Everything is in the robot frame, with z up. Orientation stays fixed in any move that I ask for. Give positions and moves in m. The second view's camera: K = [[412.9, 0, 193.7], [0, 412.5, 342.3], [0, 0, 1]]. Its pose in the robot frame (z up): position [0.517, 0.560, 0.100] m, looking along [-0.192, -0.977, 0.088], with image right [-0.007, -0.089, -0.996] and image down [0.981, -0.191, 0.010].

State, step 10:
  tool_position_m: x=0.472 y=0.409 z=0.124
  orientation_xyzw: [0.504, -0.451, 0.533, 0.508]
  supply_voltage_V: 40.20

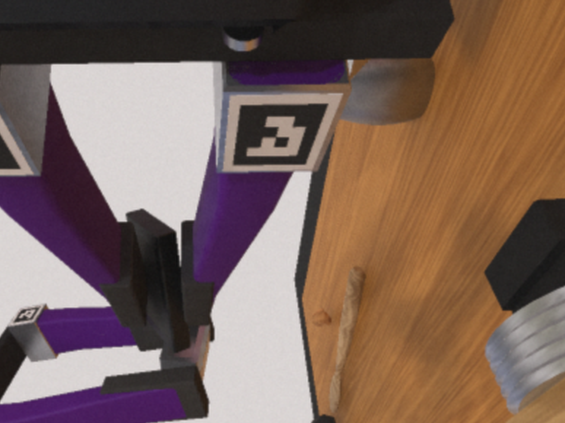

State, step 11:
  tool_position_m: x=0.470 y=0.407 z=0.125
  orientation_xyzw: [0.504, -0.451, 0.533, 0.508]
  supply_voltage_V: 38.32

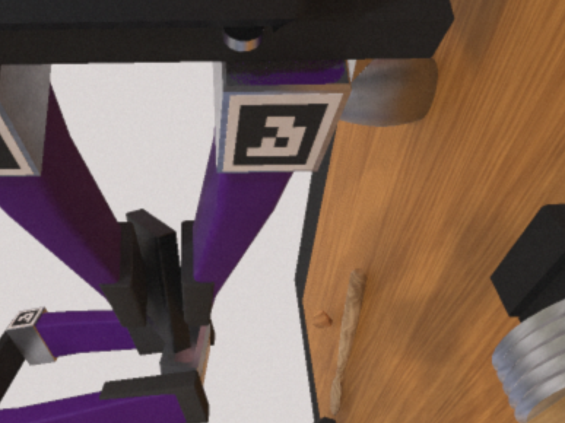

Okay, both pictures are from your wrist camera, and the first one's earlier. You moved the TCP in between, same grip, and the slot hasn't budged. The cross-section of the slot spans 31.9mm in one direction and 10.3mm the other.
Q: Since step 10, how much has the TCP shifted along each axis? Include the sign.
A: x=-0.002 y=-0.002 z=0.001

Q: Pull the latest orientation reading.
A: [0.504, -0.451, 0.533, 0.508]
